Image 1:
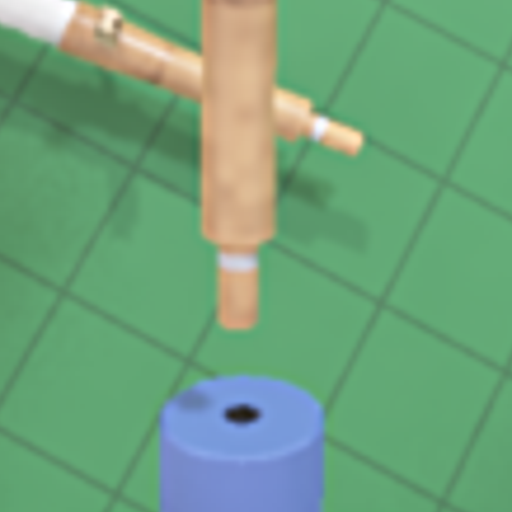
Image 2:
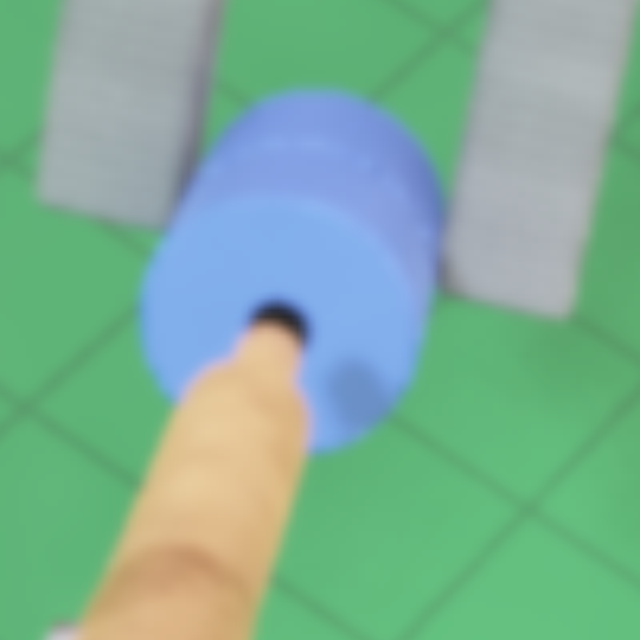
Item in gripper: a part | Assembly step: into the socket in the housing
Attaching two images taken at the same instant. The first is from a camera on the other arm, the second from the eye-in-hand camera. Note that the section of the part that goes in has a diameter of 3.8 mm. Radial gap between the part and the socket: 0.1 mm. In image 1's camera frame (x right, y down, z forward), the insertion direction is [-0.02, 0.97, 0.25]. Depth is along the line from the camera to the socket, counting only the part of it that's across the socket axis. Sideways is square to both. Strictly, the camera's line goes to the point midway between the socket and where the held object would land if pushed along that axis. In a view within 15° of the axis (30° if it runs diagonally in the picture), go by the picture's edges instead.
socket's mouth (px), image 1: (242, 414)
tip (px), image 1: (238, 321)
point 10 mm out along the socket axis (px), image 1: (242, 324)
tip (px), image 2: (268, 357)
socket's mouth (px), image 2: (279, 330)
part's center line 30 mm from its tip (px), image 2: (187, 581)
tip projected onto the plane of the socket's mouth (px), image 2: (293, 288)
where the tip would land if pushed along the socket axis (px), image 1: (237, 428)
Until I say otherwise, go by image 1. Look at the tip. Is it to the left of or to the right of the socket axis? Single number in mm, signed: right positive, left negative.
-0.4
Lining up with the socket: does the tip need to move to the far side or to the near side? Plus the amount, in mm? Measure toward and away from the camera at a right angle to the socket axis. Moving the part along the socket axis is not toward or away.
far side, 2.8 mm
